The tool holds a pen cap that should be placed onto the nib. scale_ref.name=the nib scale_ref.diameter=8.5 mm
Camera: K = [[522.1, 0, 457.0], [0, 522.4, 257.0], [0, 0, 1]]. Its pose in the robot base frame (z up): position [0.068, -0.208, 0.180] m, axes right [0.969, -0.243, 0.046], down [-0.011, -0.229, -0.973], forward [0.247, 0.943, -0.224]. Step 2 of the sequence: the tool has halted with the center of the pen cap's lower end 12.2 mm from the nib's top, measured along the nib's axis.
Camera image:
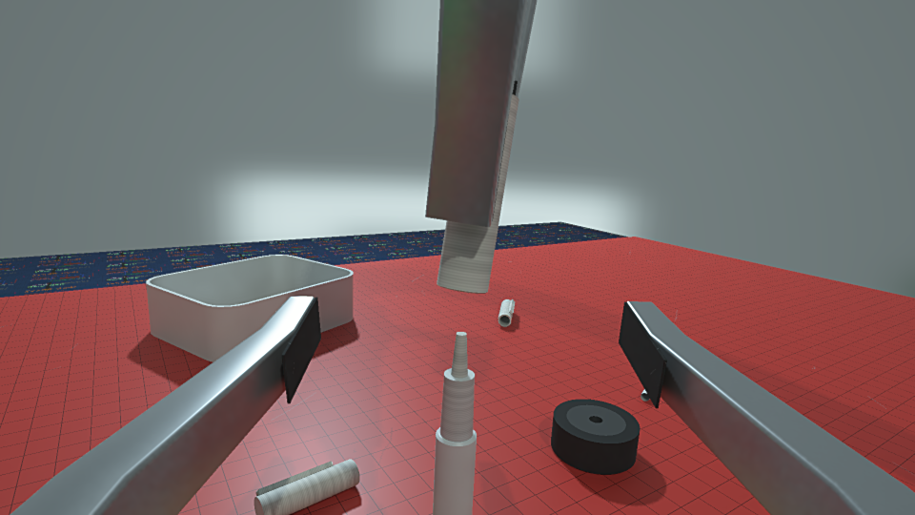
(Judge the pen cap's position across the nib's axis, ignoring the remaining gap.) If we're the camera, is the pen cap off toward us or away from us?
toward us
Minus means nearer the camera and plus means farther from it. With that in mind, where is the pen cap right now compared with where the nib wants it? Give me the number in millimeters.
-2.6 mm
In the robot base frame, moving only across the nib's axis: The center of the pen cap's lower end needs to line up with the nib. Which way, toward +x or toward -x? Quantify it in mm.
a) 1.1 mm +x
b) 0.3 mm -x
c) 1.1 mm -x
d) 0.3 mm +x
a
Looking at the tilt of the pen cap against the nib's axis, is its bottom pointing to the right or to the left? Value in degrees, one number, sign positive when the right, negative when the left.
-6.1
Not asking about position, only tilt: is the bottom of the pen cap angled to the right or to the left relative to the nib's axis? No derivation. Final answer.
left
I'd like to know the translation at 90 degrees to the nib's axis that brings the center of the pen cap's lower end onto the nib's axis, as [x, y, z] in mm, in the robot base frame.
[1.1, 2.4, 0.0]
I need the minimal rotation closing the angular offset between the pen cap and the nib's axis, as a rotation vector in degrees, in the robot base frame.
[8, -9, 0]
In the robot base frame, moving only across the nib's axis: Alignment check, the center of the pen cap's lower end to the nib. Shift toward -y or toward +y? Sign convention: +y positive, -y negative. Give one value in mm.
2.4
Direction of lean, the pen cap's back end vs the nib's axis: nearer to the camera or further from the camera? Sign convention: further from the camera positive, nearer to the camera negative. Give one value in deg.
9.7
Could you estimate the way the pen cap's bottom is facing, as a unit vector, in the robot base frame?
[-0.15, -0.13, -0.98]
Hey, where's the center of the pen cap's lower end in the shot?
(462, 288)
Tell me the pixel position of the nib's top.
(461, 333)
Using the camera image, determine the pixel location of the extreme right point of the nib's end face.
(466, 333)
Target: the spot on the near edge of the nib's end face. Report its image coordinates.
(461, 335)
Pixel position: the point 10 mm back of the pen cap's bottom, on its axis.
(468, 246)
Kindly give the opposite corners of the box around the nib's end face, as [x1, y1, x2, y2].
[456, 331, 466, 335]
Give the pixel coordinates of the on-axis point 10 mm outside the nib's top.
(463, 294)
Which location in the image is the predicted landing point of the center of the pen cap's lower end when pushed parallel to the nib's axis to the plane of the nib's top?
(459, 337)
